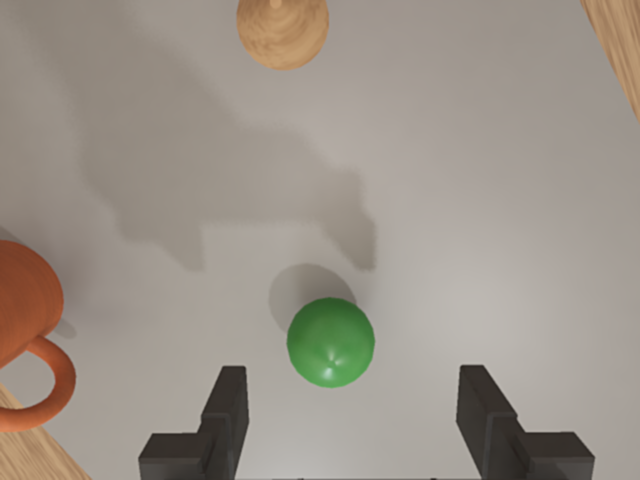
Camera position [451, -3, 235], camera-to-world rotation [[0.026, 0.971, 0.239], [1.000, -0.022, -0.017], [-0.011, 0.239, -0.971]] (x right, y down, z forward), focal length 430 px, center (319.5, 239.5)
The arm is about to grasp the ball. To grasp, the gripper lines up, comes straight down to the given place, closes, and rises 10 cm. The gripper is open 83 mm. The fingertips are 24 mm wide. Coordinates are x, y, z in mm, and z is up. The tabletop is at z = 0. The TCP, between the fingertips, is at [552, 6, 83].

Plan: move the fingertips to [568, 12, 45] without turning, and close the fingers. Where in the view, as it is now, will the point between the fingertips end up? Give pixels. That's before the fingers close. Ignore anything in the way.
[360, 378]

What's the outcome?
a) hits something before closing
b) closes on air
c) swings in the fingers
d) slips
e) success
d

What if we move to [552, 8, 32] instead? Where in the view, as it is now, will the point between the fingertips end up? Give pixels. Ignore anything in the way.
[349, 336]

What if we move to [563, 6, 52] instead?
[348, 377]

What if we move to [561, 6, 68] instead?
[350, 393]

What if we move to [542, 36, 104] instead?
[445, 403]
